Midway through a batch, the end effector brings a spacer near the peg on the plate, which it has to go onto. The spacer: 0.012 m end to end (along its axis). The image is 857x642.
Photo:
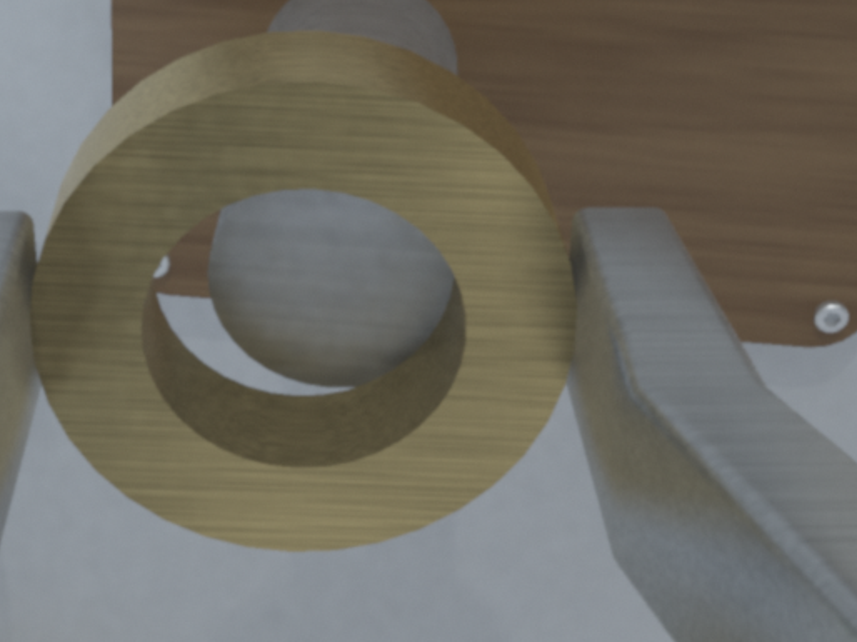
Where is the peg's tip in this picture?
(333, 282)

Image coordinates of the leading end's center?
(303, 268)

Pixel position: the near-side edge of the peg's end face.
(349, 170)

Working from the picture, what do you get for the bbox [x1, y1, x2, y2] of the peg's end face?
[208, 169, 460, 387]

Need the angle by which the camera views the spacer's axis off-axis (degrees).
29°

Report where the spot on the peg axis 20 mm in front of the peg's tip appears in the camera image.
(319, 405)

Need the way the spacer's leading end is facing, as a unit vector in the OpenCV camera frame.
[-0.02, -0.46, 0.89]

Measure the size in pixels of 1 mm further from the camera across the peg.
9.1

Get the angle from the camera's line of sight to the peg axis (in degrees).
31°

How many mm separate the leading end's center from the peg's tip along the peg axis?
2.0 mm

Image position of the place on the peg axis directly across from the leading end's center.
(332, 293)

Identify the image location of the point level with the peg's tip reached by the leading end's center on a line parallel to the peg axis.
(305, 257)

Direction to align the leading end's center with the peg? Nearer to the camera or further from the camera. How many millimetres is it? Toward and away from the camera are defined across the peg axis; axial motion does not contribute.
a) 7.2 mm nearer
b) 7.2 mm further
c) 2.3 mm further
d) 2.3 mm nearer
c

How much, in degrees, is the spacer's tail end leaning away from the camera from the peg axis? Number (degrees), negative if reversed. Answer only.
-2

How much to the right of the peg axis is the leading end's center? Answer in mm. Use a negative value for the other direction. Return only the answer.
-2.9

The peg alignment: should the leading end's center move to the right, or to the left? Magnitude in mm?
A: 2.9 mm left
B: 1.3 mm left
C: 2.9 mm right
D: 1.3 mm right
C

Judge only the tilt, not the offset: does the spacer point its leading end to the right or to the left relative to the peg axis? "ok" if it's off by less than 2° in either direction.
left

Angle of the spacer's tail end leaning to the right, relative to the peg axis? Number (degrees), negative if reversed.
4

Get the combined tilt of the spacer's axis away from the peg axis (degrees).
5°
